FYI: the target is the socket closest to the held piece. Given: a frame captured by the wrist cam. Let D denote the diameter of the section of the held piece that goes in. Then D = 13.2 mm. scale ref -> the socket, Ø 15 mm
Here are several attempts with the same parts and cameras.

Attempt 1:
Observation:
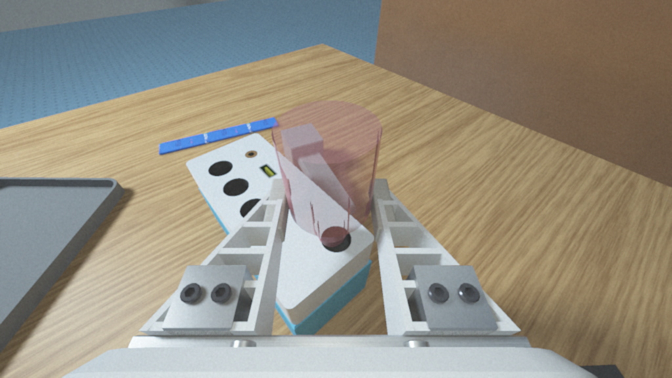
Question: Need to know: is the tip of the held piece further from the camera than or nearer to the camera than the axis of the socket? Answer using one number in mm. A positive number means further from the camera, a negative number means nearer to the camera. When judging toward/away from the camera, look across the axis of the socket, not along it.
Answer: 0.7
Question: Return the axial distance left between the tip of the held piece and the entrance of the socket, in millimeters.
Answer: 1.3 mm

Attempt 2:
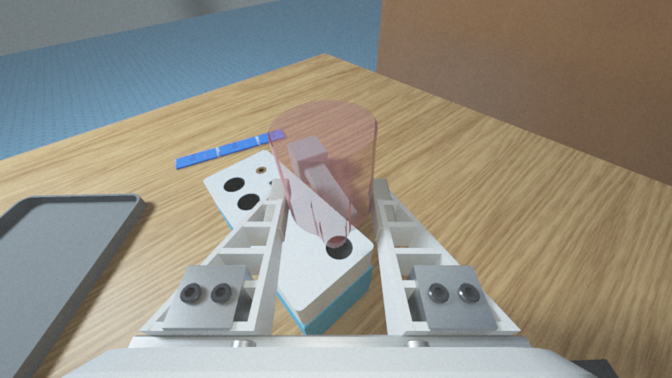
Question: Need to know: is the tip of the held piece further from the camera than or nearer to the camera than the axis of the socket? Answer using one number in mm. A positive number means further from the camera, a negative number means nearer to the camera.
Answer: -4.1
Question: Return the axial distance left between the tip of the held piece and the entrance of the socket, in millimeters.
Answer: 17.8 mm

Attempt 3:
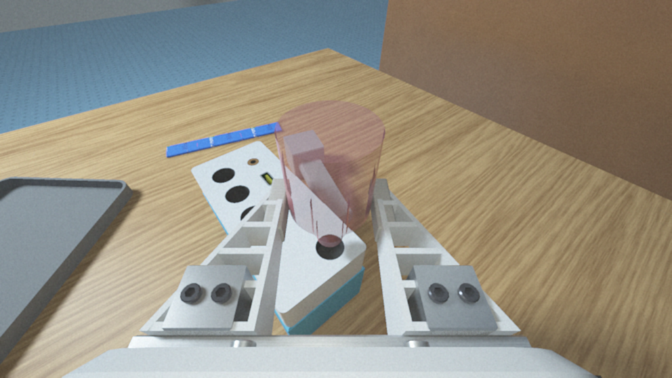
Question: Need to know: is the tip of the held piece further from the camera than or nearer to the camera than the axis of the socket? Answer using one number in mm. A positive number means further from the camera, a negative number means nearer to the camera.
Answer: 0.1
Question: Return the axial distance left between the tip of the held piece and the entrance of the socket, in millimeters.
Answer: 10.2 mm

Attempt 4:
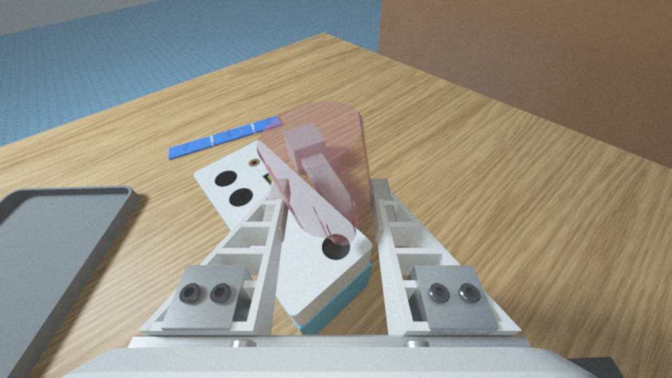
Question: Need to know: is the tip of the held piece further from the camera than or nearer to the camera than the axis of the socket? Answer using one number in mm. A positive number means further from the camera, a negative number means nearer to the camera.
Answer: 1.1
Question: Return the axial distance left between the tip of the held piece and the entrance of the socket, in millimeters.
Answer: 10.9 mm

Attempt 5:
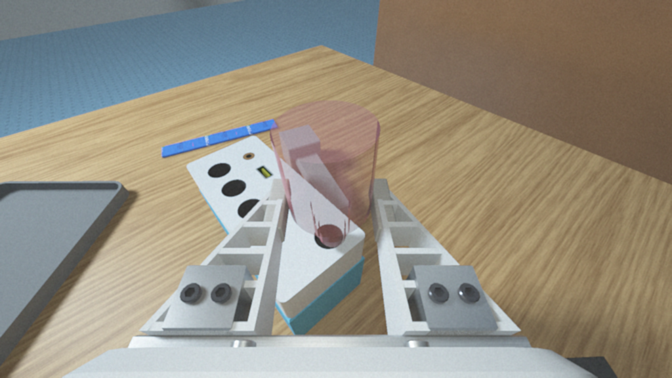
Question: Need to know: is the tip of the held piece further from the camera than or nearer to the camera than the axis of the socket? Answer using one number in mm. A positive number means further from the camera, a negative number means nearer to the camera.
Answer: -3.5
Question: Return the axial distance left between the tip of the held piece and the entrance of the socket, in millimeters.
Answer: 5.5 mm

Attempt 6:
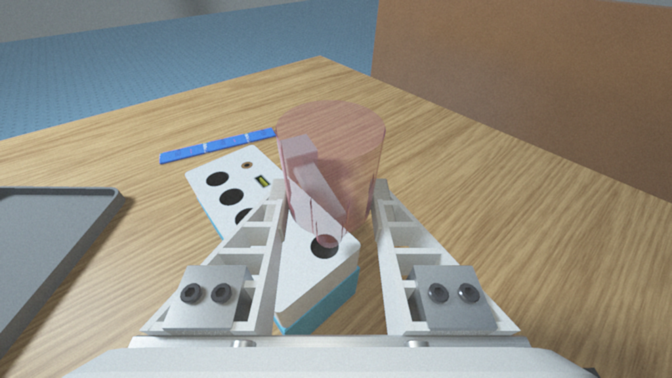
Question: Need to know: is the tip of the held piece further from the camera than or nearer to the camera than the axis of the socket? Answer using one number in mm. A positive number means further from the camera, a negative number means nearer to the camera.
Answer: -1.5
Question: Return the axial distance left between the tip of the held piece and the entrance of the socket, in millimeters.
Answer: 10.9 mm

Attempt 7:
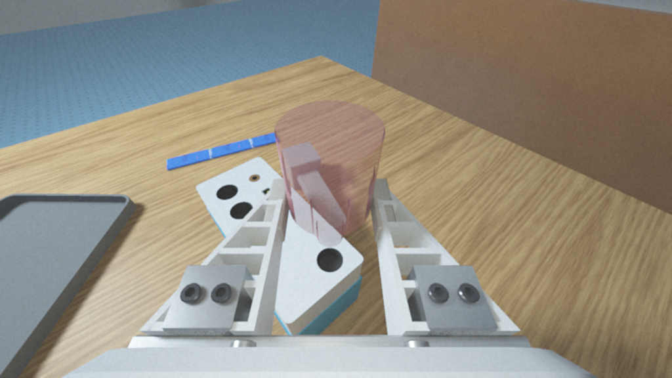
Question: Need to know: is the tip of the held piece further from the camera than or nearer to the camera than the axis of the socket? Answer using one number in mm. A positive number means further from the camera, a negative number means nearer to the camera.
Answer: 0.0
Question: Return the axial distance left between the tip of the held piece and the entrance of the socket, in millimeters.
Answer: 25.4 mm

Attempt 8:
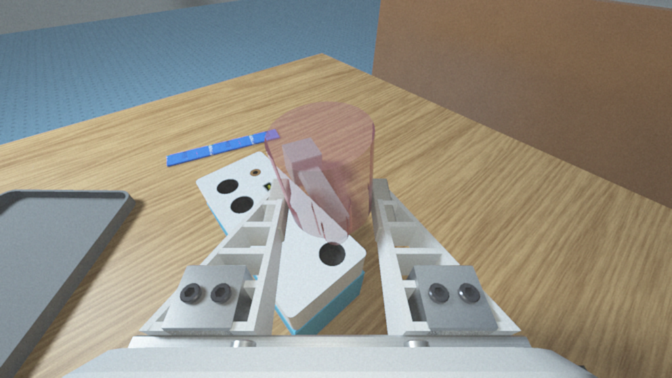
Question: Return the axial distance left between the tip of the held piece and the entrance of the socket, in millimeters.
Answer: 20.8 mm
